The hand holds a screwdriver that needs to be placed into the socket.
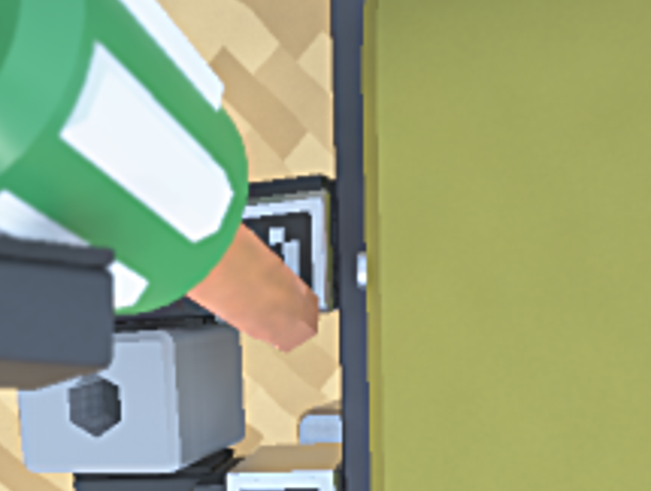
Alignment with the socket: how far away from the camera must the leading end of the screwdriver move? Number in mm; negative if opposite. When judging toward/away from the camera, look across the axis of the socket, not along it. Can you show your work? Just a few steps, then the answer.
Tip at x=289, y=318, socket at x=94, y=404
Gap along the axis ≈ 1.2 mm
Pushed straight in, it lands at x=291, y=318
Its miss has a component of 210.7 px closer to the camera
Scale that way ≈ 6.18 px/mm
Offset = 210.7 / 6.18 = 34.1 mm
Final answer: 34.1
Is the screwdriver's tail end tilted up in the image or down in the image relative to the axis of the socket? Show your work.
Tip at x=289, y=318
50 mm back along its center line: x=156, y=214
If it were straight, that would be at x=131, y=350
The difference has a component of 125.2 px up in the image
At about 9.98 px/mm, that's 125.2 / 9.98 = 12.5 mm
Its tail end leans asin(12.5 / 50) = 14° that way, so its tip points down in the image
Final answer: Up
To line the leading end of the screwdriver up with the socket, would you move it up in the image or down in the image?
Down
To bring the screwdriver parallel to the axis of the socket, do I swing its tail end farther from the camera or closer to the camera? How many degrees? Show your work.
Tip at x=289, y=318
50 mm back along its center line: x=156, y=214
If it were straight, that would be at x=131, y=350
The difference has a component of 46.1 px closer to the camera
At about 8.96 px/mm, that's 46.1 / 8.96 = 5.1 mm
Its tail end leans asin(5.1 / 50) = 6° that way, so its tip points farther from the camera
Final answer: 6 deg farther
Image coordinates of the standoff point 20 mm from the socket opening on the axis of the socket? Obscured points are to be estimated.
x=29, y=422
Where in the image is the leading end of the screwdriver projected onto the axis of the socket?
x=90, y=405
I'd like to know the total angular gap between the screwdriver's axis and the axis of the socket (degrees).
16
